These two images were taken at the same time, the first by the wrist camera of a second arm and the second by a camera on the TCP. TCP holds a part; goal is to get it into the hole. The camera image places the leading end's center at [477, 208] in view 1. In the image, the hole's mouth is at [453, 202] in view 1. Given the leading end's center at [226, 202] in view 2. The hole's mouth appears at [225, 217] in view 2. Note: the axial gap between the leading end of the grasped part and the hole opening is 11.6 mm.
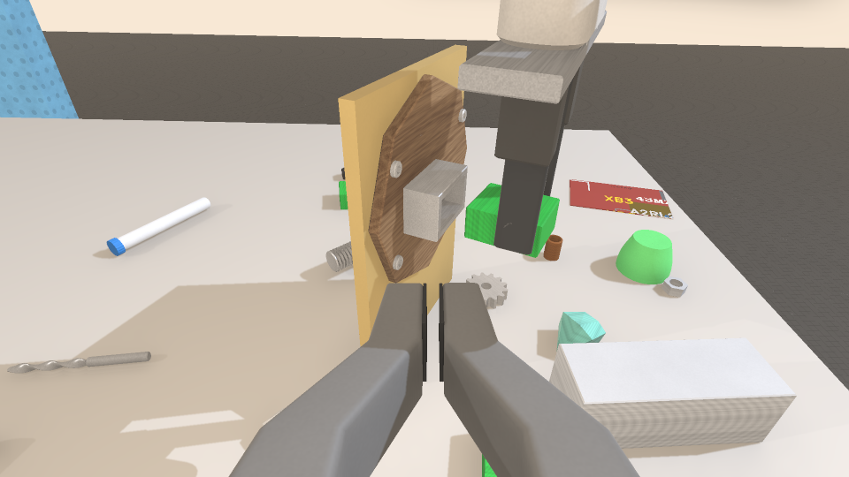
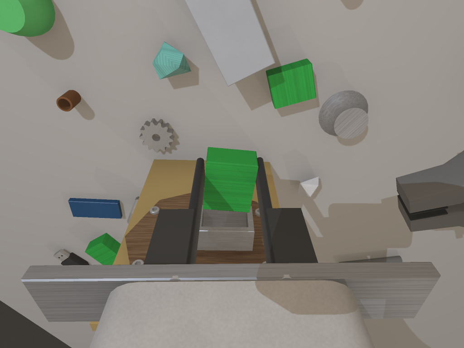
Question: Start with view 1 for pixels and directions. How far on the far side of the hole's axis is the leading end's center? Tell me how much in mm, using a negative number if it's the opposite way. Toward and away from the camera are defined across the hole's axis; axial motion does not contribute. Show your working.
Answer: View 1: leading end at [477, 208], hole at [453, 202]
View 2: leading end at [226, 202], hole at [225, 217]
Let g be the gap along the axis, d the offset away from view 1's camera, and s the offset downward in view 1
s ≈ 0.3 mm
In view 1 it looks 10.9 mm out along the axis: 0.95 g + 0.3 d = 10.9
In view 2 it looks 0.5 mm across the axis (right is positive): -0.87 d + 0.5 s = 0.5
Solving: g = 11.6 mm, d = -0.4 mm
Answer: -0.4
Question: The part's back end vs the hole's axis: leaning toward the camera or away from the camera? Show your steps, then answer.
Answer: If it were straight, the part would be seen about 75° from end-on
It's seen about 71° from end-on
Its back end leans 75 - 71 = 4° toward the camera, so its leading end points away from the camera
Answer: toward
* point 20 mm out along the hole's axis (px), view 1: [495, 212]
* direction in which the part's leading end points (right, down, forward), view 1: [-0.87, -0.27, 0.41]
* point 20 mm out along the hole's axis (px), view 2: [225, 191]
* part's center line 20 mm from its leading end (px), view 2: [229, 174]
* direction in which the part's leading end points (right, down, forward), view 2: [-0.11, 0.81, 0.58]
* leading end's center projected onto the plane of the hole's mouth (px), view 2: [225, 217]
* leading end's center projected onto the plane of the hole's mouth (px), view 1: [452, 203]
